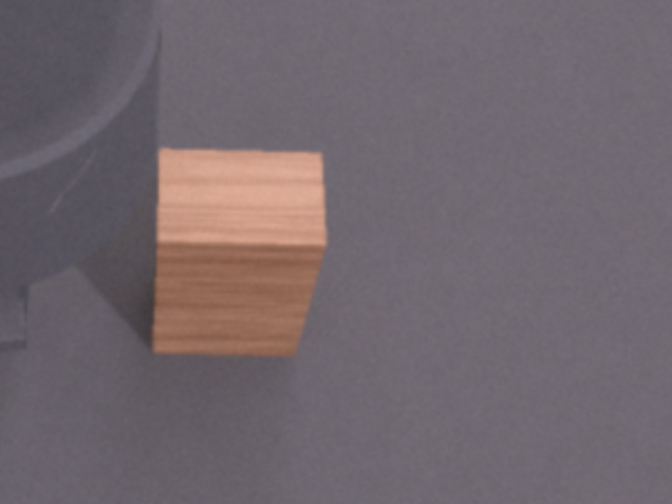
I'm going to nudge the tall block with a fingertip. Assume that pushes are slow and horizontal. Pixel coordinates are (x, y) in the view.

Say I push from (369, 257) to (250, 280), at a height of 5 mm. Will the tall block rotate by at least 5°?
Yes.
